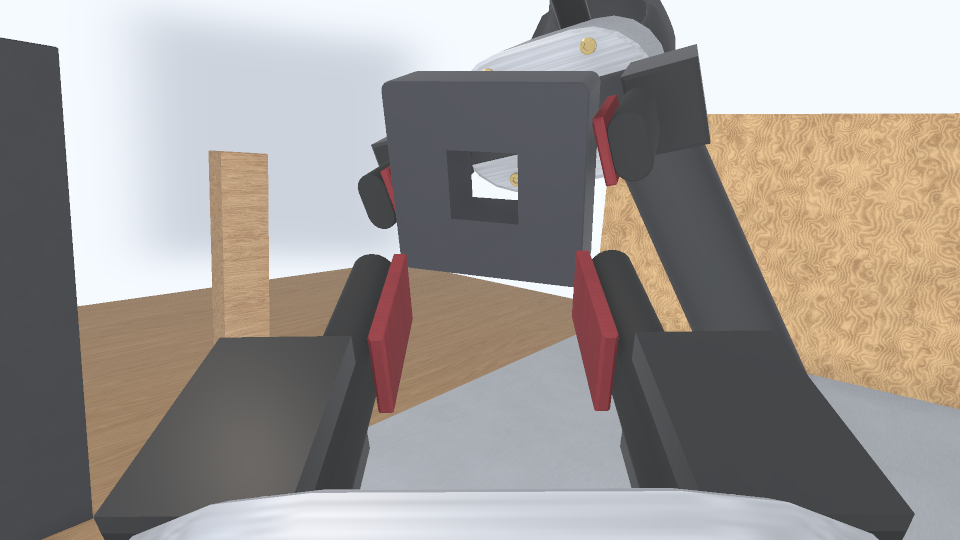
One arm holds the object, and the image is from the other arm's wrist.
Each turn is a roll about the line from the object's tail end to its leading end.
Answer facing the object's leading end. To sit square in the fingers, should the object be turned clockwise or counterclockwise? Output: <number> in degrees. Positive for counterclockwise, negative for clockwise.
+15.3

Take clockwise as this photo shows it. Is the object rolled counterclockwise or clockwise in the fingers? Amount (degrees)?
Clockwise, 15.3°

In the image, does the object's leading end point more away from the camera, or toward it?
Toward

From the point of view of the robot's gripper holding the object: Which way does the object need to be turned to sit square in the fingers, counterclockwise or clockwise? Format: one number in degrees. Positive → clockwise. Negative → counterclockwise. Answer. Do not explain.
+15.3

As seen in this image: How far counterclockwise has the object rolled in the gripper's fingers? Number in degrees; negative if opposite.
-15.3
